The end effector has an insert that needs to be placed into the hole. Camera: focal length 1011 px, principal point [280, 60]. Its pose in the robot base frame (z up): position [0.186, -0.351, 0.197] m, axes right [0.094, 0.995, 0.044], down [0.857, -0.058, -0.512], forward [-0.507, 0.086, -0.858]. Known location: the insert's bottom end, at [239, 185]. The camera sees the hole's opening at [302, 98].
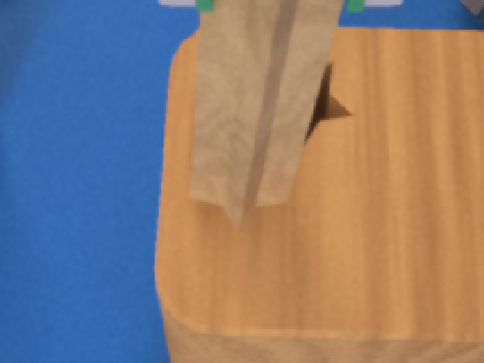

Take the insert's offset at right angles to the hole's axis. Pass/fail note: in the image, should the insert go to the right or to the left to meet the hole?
To the right
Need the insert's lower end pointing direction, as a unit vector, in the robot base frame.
[-0.02, -0.05, -1.00]
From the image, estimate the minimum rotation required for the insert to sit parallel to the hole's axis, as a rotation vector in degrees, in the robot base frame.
[3, -1, 0]
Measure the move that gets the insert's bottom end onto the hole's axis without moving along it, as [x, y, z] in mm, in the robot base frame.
[-14.6, 11.3, 0.0]
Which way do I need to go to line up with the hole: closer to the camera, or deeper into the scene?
Deeper into the scene.
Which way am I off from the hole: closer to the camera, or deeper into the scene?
Closer to the camera.
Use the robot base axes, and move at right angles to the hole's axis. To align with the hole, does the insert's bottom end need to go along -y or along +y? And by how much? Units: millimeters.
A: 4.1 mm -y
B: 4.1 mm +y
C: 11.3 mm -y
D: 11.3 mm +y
D
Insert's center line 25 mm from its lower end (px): [251, 110]
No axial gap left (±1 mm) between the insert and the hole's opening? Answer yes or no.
Yes
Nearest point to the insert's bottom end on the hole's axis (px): [303, 96]
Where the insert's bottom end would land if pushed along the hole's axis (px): [239, 186]
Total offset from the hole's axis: 18.5 mm
